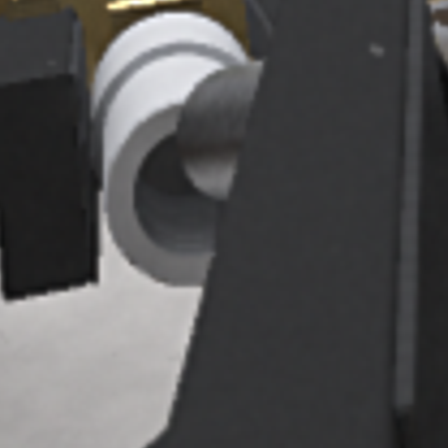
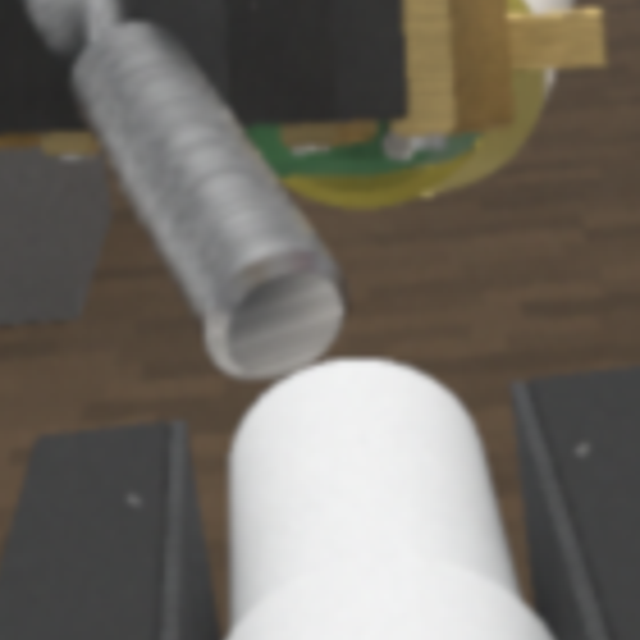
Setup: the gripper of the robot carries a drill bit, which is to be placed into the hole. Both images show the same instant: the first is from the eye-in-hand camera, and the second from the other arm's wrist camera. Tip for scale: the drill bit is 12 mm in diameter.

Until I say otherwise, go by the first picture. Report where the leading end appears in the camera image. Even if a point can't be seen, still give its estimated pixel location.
(231, 133)

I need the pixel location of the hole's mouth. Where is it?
(193, 191)

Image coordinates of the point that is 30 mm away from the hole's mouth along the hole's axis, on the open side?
(214, 287)

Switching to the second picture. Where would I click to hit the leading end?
(284, 325)

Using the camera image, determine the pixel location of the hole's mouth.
(356, 470)

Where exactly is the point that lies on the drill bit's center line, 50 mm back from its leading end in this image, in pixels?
(102, 33)

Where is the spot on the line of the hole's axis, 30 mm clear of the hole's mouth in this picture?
(329, 272)

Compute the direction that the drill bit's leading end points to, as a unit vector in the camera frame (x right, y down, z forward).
[0.32, 0.38, -0.87]

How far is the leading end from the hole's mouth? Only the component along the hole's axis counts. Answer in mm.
9.3 mm

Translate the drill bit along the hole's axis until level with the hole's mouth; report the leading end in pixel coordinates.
(289, 391)

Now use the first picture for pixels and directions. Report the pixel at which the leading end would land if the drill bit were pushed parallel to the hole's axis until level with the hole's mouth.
(223, 112)

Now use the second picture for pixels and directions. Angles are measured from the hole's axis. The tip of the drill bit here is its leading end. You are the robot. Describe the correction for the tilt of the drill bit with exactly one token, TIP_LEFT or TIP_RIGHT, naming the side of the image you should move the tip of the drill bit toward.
TIP_LEFT

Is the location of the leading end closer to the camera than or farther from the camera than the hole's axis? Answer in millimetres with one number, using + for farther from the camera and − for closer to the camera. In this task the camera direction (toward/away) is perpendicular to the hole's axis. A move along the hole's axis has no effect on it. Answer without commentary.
-6.9

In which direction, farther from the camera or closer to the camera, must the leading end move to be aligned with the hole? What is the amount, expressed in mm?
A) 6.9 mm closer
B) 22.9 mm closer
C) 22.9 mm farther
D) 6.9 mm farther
D

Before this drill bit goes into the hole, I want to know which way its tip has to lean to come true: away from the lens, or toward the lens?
Toward the lens

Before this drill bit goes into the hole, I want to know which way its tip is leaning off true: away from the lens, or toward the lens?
Away from the lens
